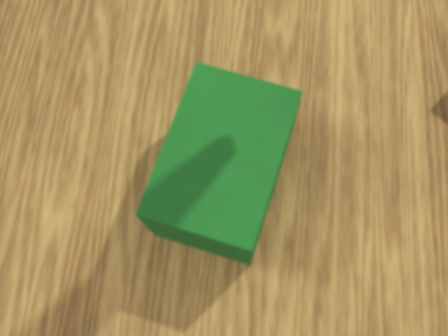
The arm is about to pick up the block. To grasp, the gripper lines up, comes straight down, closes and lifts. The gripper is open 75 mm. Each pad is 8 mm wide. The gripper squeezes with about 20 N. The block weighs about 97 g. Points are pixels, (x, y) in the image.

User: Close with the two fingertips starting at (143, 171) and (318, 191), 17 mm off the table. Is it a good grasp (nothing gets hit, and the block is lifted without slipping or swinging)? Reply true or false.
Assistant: true
